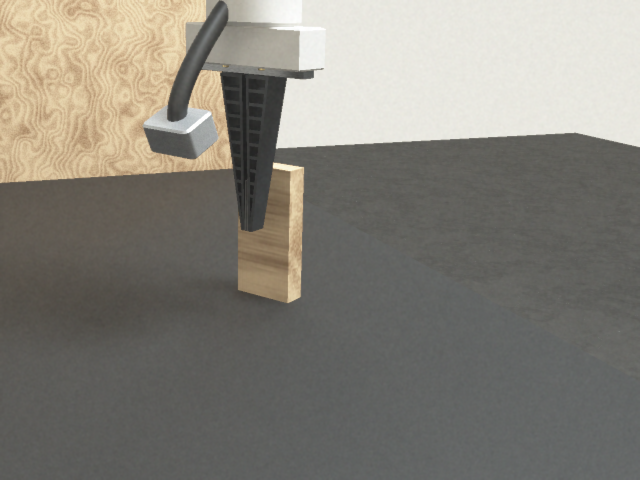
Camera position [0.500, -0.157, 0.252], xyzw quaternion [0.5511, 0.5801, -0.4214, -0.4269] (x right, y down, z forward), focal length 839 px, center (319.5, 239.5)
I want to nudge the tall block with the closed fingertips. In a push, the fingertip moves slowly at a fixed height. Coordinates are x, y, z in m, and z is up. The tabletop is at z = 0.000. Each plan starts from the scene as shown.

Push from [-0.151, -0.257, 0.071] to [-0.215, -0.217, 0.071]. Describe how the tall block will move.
It starts to tip over.

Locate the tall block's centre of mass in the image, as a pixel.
[269, 230]

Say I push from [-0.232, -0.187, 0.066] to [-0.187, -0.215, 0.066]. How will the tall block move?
It starts to tip over.
